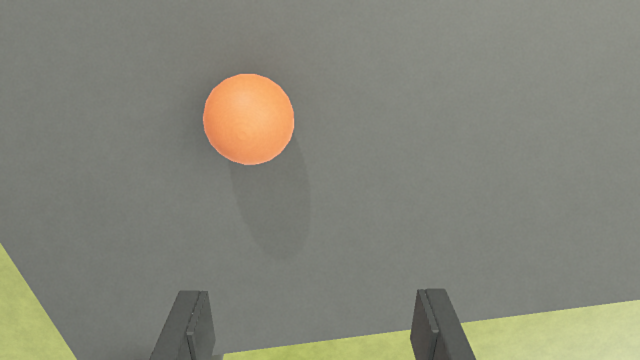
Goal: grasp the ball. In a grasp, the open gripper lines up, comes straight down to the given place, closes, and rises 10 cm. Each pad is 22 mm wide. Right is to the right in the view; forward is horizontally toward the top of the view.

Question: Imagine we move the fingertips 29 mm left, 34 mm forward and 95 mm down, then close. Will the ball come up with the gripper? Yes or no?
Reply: Yes
